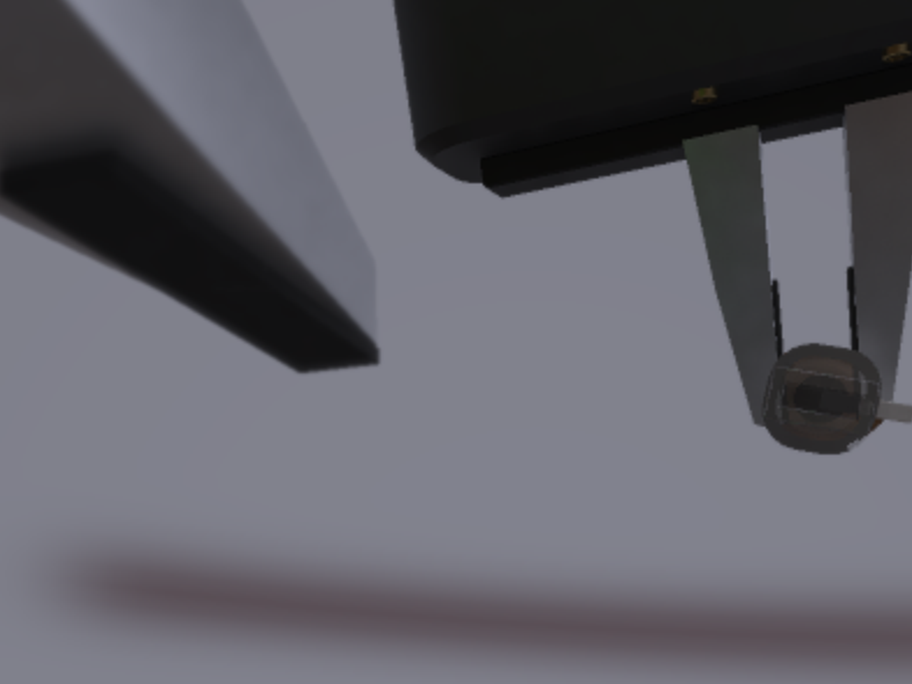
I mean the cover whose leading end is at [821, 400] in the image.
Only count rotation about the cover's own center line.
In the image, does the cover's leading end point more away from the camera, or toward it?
toward
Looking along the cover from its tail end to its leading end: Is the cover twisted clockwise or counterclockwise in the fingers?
counterclockwise
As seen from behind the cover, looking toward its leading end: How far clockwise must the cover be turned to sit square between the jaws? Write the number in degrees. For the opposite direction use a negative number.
17
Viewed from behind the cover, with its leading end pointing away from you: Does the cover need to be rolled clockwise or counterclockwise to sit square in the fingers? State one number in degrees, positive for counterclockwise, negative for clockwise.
-17
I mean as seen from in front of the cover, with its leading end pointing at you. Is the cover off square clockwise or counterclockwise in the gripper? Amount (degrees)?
clockwise, 17°
